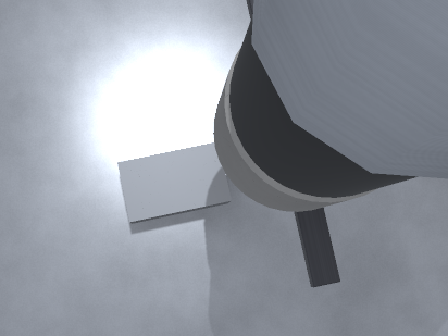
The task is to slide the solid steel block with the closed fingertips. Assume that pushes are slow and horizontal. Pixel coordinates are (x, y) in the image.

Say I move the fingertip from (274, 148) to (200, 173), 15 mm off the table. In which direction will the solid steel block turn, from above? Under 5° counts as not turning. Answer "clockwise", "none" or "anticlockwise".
none
